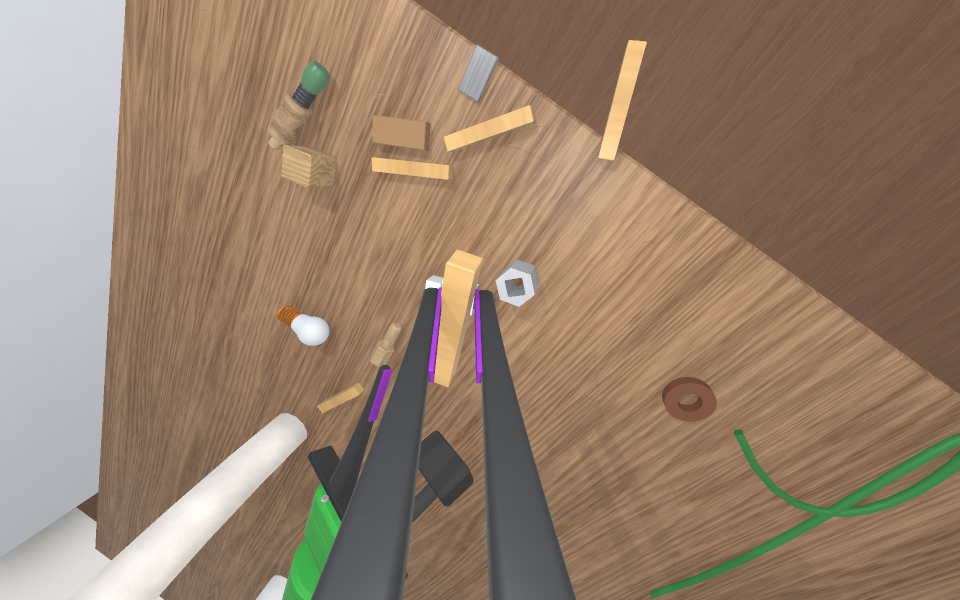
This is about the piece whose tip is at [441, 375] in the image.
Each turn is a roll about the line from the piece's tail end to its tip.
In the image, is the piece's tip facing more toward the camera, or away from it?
away
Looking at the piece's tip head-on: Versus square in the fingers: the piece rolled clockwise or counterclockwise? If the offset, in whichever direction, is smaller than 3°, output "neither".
counterclockwise
